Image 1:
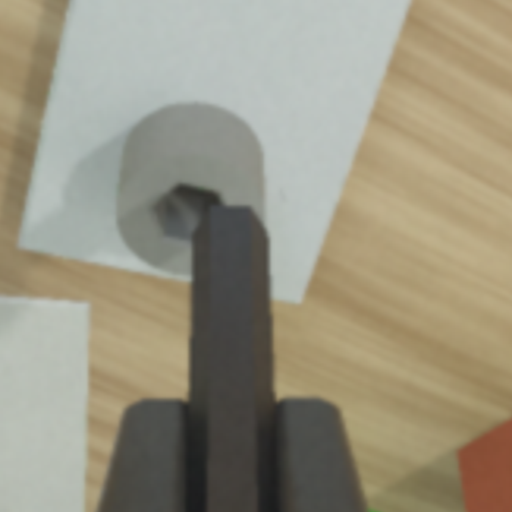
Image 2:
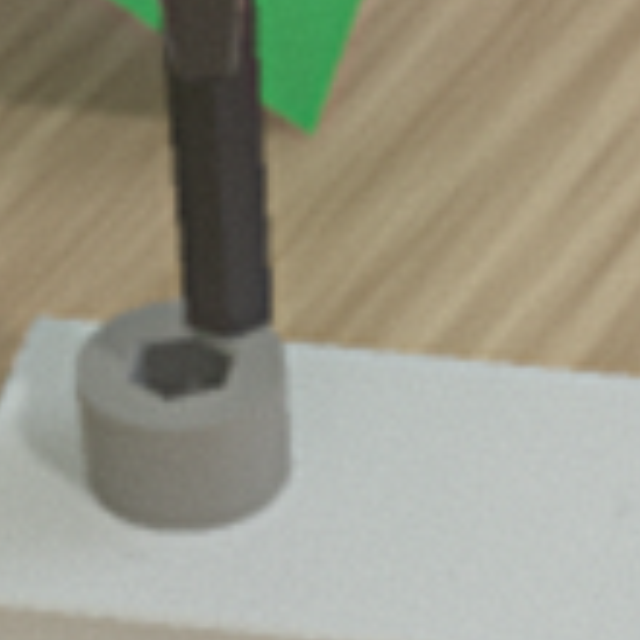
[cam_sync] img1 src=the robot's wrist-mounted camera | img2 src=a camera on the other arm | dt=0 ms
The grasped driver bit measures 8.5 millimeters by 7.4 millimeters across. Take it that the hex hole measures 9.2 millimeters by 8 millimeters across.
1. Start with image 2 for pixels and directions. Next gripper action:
Turn the grasped driver bit 15 degrees clockwise, as seen from its back end. Move the grasped driver bit 4.4 mm left and 4.9 mm away from the camera. Then guide it straight in.
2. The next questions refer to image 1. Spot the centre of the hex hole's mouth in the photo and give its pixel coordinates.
(190, 216)
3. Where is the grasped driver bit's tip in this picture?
(230, 229)
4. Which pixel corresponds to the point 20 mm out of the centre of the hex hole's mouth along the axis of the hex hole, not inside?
(186, 328)
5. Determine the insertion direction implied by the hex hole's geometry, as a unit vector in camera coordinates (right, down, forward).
[-0.01, -0.60, 0.80]
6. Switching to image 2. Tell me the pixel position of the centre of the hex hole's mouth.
(180, 363)
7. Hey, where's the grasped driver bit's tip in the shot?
(229, 314)
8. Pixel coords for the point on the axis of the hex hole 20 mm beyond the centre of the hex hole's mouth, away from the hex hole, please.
(163, 167)
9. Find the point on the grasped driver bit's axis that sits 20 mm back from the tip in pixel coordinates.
(215, 110)
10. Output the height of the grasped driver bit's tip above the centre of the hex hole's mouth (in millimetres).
8.5 mm
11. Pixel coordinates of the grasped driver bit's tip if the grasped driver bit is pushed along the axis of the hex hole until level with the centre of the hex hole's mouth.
(235, 395)
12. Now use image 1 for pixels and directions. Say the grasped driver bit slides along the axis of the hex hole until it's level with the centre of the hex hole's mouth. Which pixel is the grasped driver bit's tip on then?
(230, 185)
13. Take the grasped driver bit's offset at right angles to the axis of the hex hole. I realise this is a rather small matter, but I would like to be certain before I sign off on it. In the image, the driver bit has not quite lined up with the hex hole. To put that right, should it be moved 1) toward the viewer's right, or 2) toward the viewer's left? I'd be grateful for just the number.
2
